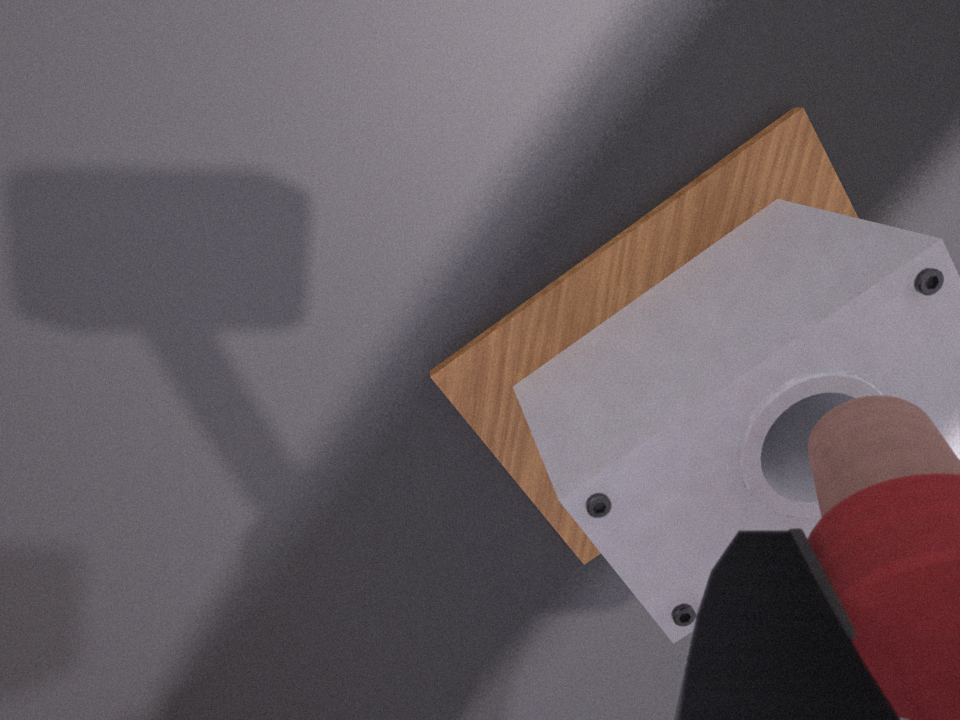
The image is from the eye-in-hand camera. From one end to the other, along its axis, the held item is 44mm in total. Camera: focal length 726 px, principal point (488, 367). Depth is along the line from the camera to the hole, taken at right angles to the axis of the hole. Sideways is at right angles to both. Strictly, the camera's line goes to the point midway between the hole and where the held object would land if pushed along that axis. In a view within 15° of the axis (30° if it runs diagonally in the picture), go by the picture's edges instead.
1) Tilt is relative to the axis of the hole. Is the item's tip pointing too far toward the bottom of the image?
No

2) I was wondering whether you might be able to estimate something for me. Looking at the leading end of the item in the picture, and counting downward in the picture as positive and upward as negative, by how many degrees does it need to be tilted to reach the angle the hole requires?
+18.9°

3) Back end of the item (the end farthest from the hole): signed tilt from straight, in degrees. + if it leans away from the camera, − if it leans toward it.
-8.1°

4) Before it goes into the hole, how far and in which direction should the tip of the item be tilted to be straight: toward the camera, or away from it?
8.1° toward the camera

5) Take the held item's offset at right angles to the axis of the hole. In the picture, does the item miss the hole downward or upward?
It misses upward in the picture.
